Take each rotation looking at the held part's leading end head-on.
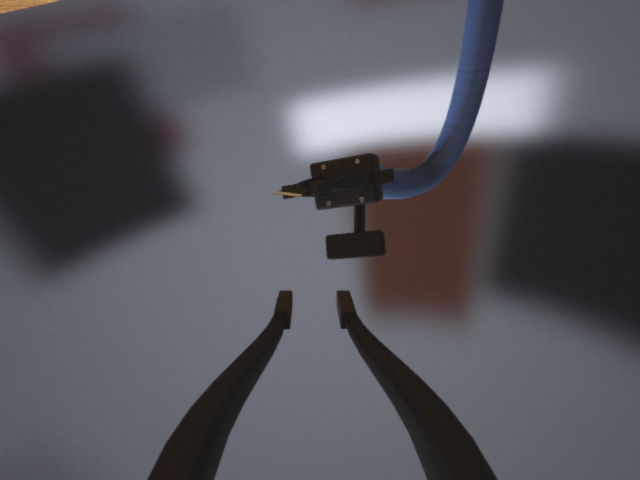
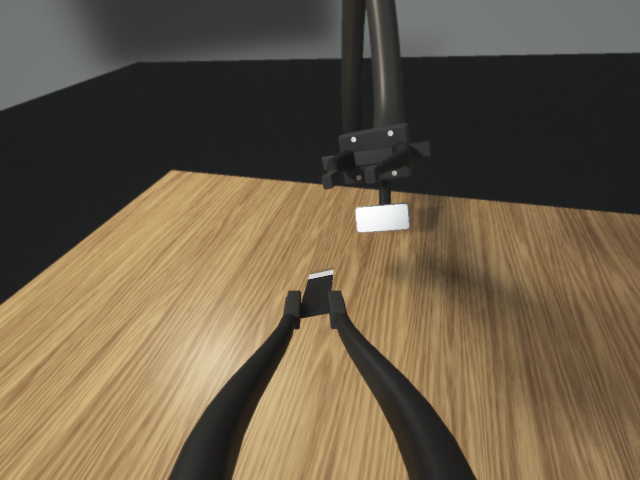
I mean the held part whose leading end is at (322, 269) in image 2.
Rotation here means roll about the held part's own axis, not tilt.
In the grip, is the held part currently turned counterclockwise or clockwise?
clockwise
